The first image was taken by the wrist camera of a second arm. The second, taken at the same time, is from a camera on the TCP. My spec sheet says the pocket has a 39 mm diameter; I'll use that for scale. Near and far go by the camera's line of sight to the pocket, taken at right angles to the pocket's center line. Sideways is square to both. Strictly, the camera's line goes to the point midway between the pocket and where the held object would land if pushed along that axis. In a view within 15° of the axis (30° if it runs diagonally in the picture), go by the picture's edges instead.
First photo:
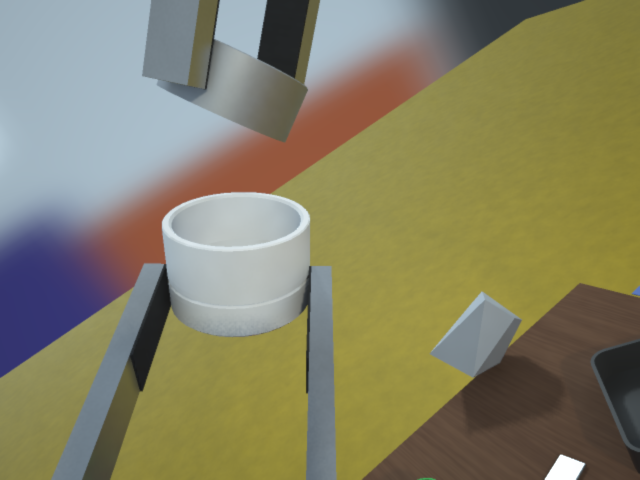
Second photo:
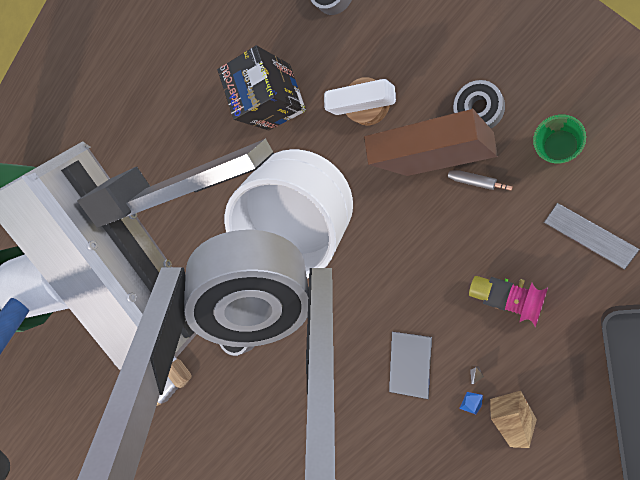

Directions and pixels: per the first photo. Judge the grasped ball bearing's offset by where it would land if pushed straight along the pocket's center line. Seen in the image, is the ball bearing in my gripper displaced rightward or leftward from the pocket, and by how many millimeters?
Leftward, 2 mm
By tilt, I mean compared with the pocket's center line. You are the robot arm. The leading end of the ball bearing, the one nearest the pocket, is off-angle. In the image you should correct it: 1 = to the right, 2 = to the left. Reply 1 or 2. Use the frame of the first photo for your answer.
1
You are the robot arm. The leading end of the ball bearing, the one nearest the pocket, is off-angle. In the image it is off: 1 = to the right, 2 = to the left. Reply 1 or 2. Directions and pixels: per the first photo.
2
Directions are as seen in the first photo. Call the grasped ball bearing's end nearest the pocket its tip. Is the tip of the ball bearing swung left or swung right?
It's swung left.
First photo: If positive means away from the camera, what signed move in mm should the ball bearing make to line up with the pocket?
-2 mm
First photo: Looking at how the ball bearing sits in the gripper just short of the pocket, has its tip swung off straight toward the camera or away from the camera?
Its tip has swung 10° toward the camera.
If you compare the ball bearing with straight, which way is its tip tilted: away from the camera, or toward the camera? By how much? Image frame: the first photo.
Toward the camera, 10 degrees
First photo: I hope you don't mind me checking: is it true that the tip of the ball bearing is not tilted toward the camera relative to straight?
No
